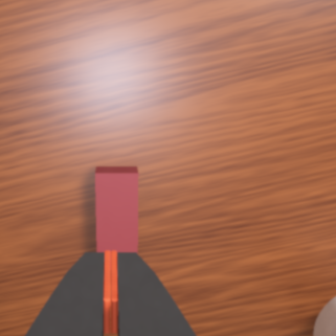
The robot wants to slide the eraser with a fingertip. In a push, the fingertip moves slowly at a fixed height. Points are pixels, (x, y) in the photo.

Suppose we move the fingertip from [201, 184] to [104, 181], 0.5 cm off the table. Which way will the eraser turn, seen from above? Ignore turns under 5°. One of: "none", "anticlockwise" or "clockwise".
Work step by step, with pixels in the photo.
In the photo, it goes mostly left.
The center of mass is at [116, 218].
The push's line passes above the center of mass.
Pushing left, above the center of mass, turns it counterclockwise.
Answer: anticlockwise
